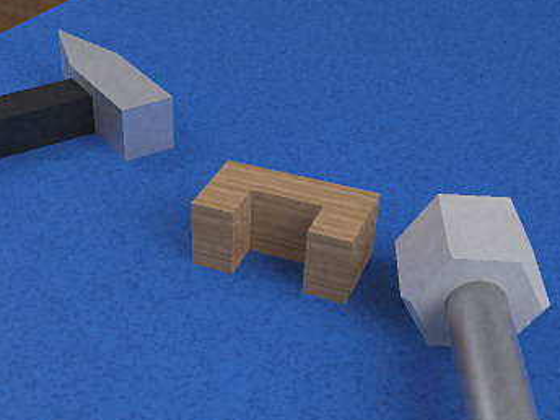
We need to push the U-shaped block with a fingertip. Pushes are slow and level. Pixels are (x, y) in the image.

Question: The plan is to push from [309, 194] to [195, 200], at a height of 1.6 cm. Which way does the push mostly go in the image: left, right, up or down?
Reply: left

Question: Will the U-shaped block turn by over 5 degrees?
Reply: Yes
